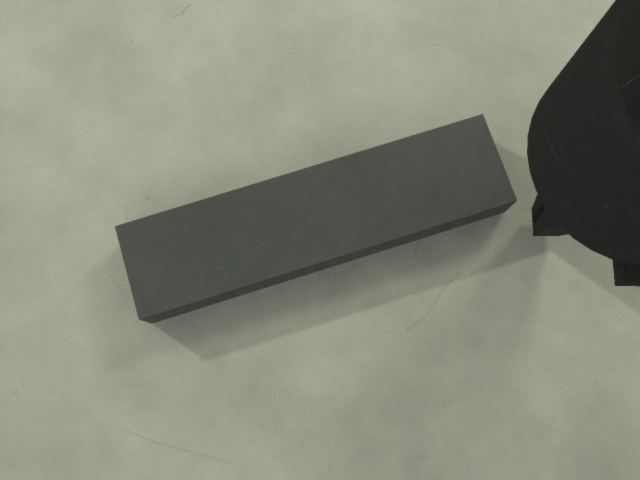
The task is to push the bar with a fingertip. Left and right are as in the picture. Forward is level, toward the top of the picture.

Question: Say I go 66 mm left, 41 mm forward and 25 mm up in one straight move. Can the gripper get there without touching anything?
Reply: No
